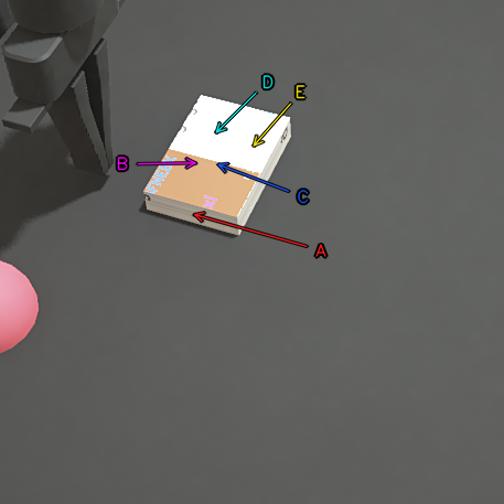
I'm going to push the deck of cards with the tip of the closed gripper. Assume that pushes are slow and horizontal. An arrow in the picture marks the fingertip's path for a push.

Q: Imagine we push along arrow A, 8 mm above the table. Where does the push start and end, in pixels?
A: From [307, 246] to [194, 214]

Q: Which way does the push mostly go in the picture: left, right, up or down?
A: left

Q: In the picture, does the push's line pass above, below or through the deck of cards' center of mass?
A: Below it

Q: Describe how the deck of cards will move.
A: It slides, and turns clockwise by about 30° (seen from above).
